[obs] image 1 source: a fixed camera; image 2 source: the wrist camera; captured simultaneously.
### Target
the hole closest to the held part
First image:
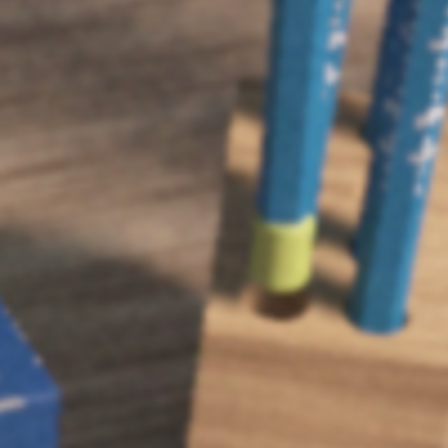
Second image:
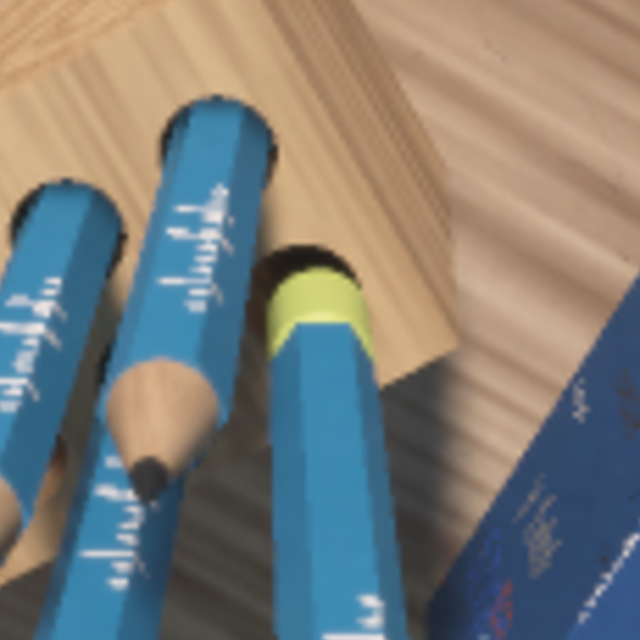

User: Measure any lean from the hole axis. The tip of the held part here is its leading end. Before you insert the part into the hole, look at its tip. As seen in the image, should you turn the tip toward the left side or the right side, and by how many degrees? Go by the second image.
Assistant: The right side, 3 degrees
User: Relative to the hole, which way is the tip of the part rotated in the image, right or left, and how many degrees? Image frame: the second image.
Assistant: Left, 3 degrees
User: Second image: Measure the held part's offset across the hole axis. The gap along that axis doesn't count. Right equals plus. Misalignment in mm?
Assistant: 1.5 mm
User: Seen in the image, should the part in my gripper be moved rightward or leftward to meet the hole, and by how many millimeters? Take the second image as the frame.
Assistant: Leftward, 1.5 mm
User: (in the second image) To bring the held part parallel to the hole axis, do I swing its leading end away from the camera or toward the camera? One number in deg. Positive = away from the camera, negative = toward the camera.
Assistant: +2
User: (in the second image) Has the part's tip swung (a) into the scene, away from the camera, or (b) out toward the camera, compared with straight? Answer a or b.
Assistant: b
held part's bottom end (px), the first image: [279, 276]
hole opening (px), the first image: [276, 300]
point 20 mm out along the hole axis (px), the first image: [292, 202]
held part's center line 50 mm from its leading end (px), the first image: [301, 20]
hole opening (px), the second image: [303, 301]
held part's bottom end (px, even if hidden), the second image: [318, 314]
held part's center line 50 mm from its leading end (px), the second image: [334, 526]
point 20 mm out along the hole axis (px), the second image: [297, 366]
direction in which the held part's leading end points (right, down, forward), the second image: [0.03, -0.36, 0.93]
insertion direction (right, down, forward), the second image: [0.08, -0.32, 0.94]
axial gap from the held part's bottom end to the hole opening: 6.3 mm
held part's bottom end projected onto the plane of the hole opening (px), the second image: [319, 295]
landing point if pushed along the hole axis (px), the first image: [274, 306]
